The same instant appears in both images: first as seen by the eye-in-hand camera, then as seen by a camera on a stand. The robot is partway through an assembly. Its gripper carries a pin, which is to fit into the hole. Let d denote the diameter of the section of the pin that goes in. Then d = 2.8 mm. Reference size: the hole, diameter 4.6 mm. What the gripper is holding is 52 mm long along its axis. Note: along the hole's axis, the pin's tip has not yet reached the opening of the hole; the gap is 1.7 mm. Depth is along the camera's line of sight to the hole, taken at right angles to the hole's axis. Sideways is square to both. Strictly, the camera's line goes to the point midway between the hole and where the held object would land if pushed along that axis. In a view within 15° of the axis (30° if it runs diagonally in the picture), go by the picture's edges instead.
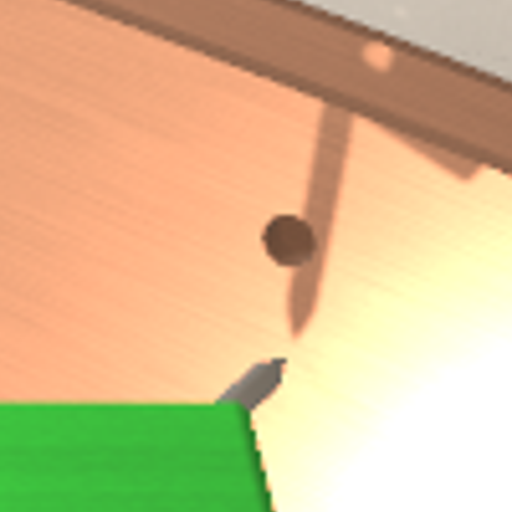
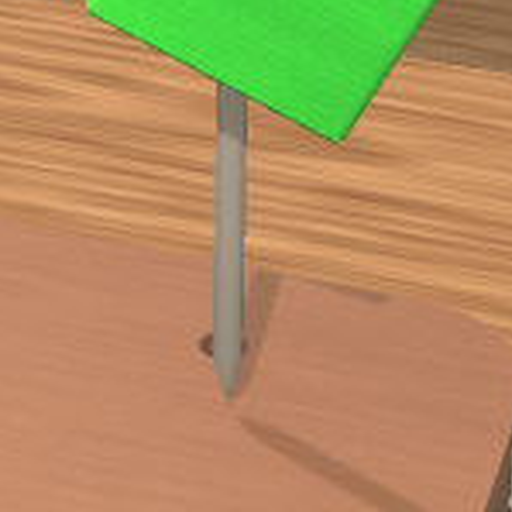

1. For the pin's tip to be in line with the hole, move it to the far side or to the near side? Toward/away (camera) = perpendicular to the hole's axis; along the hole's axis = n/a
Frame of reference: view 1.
near side
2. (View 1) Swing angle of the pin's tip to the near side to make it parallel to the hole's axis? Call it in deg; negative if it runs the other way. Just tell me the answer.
3
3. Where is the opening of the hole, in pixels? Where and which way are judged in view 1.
(289, 241)
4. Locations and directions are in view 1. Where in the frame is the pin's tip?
(284, 359)
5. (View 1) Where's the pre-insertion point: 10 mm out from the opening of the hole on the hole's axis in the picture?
(243, 285)
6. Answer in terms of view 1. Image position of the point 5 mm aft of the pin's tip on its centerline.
(262, 380)
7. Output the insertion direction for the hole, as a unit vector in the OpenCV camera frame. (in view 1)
[0.48, -0.35, 0.81]
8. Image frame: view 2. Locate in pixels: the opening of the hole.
(224, 344)
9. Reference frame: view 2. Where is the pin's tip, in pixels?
(226, 395)
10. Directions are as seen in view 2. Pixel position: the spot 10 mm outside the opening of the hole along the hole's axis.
(225, 256)
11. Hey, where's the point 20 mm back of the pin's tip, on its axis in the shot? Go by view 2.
(230, 205)
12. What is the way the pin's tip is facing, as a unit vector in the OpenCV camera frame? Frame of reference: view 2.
[0.02, 0.94, 0.33]
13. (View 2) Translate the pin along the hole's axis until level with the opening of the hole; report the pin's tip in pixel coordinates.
(226, 410)
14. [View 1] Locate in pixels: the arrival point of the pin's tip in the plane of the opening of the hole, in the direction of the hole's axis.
(291, 351)
